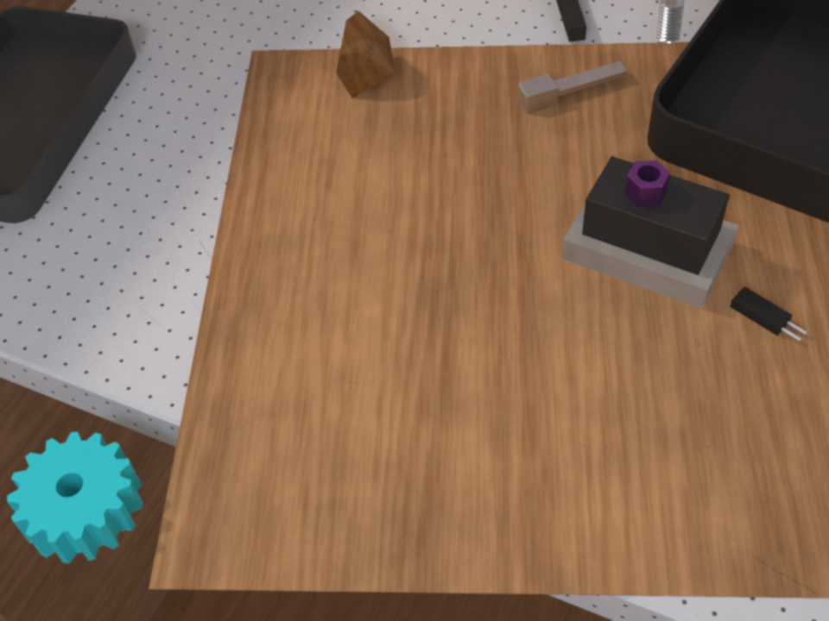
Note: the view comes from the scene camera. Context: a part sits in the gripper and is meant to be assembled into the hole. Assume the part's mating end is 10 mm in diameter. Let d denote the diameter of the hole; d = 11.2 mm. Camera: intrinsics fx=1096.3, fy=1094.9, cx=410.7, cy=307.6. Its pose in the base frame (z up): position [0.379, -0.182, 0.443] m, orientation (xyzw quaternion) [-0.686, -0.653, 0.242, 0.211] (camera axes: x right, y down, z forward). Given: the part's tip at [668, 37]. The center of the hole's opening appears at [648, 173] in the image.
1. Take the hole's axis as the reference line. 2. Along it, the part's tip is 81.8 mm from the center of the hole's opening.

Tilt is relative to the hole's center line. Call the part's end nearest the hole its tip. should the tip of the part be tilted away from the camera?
yes
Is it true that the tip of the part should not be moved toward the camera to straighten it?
Yes
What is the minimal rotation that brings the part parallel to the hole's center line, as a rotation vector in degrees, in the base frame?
[-1, 8, 0]
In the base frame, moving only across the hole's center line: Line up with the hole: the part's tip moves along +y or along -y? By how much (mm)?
+y, 1 mm
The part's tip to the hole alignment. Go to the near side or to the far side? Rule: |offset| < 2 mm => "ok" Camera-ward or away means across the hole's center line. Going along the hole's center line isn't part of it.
ok
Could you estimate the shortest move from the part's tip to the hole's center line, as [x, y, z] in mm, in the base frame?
[0.4, 1.1, 0.0]
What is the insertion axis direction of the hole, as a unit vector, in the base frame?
[0.00, 0.00, -1.00]
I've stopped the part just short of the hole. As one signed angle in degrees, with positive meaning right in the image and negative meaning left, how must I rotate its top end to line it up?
3°
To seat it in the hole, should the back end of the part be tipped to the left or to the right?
right
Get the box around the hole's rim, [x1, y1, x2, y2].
[637, 165, 660, 181]
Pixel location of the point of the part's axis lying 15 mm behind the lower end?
[671, 5]
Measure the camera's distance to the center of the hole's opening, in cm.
54.6 cm
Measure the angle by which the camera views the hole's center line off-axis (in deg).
45°
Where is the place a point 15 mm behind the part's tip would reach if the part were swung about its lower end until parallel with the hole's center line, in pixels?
[673, 8]
